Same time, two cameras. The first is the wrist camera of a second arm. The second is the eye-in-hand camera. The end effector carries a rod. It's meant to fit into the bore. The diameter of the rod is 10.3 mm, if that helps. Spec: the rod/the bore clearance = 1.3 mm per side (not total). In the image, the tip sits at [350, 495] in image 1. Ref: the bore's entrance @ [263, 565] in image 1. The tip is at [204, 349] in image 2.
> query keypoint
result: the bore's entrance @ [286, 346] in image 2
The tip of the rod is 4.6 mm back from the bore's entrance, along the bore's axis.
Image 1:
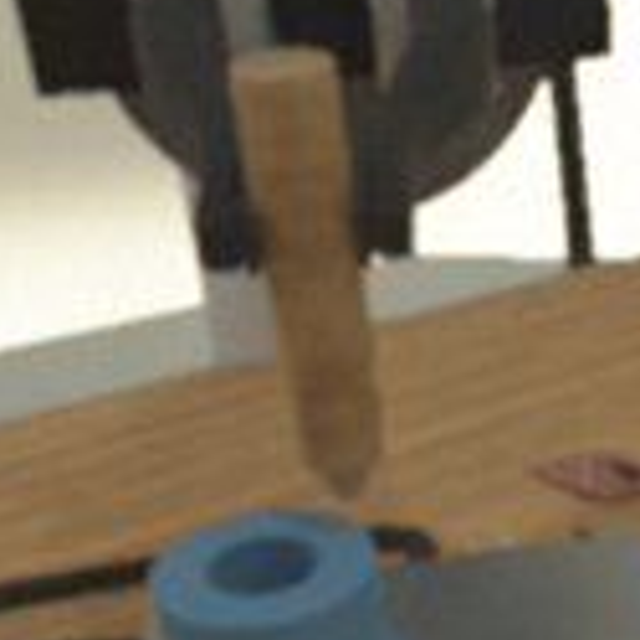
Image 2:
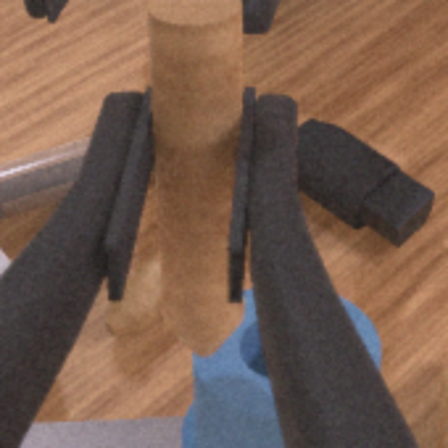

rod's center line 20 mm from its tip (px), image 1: [324, 336]
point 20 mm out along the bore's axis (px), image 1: [231, 407]
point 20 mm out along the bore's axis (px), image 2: [288, 226]
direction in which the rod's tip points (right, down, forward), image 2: [-0.01, 0.90, 0.44]
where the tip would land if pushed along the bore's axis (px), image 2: [205, 376]
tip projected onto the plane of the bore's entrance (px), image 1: [355, 529]

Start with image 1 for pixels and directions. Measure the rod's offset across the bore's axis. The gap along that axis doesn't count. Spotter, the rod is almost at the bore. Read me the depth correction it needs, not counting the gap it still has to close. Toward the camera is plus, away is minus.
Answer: +4.7 mm

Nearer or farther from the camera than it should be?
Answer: farther
